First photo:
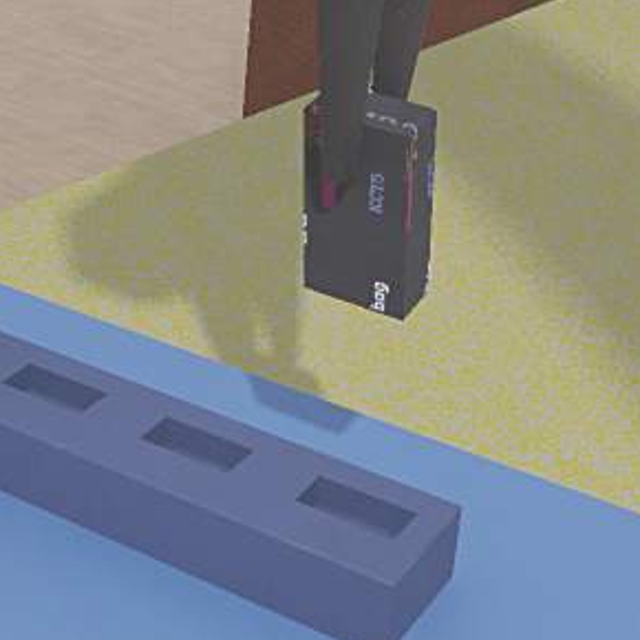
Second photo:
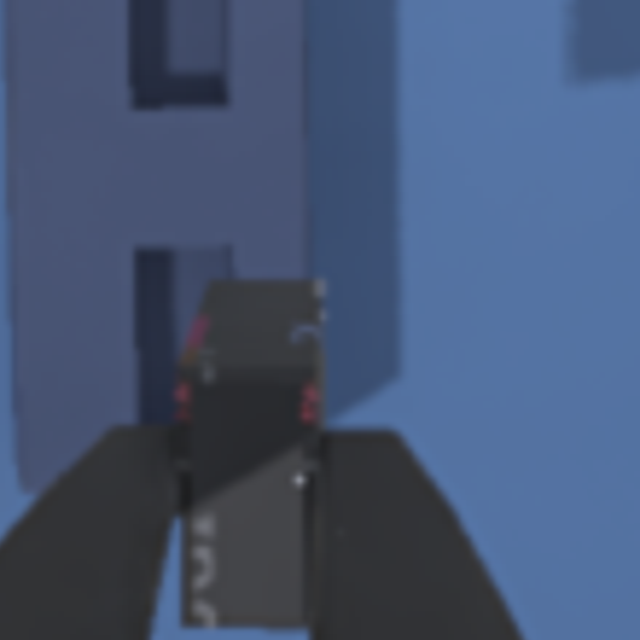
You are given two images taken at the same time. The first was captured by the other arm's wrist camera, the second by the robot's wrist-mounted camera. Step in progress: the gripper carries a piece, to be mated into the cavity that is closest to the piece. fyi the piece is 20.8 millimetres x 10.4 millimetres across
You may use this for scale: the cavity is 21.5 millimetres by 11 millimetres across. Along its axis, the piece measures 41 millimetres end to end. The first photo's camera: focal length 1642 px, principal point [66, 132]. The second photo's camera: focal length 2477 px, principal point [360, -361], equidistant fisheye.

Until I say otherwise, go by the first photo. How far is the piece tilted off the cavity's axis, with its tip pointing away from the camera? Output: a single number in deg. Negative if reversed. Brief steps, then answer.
If it were straight, the piece would be seen about 64° from end-on
It's seen about 54° from end-on
Its tail end leans 64 - 54 = 10° nearer to the camera, so its tip points further from the camera
=> +10

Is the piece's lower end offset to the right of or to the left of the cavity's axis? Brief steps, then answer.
Tip at [365, 293], cavity at [355, 506]
Gap along the axis ≈ 44.9 mm
Pushed straight in, it lands at [342, 494]
Its miss has a component of 14.2 px to the left
Scale that way ≈ 5.14 px/mm
Offset = 14.2 / 5.14 = 2.8 mm
=> left

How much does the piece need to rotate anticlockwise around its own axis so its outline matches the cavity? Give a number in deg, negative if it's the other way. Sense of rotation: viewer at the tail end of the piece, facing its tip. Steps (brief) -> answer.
Across its tip, its midline runs from [320, 278] to [410, 308]
Matched to the cavity, that would run from [320, 279] to [411, 308]
So it's rolled about 1° clockwise
=> +1

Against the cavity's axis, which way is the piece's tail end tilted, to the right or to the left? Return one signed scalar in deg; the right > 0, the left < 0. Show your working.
Tip at [365, 293]
30 mm back along its center line: [368, 159]
If it were straight, that would be at [381, 146]
The difference has a component of 11.1 px to the left
At about 5.6 px/mm, that's 11.1 / 5.6 = 2.0 mm
Its tail end leans asin(2.0 / 30) = 4° that way, so its tip points to the right
=> -4

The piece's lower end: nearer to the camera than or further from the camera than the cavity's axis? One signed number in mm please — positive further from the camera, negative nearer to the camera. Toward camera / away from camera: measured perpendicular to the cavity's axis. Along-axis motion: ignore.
+3.6

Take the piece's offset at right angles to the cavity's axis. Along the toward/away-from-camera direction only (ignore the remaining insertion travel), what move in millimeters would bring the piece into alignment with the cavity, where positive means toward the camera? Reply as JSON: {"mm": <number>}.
{"mm": 3.6}
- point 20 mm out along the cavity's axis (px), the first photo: [365, 419]
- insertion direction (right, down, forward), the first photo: [-0.03, 0.93, 0.37]
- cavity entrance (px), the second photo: [185, 343]
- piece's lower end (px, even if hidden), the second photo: [267, 389]
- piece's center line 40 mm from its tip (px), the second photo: [247, 498]
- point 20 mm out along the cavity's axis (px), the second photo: [209, 378]
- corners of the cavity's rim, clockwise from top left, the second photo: [132, 248], [233, 245], [237, 436], [137, 440]
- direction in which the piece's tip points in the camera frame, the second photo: [0.00, 0.09, 1.00]
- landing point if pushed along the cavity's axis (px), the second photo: [204, 307]
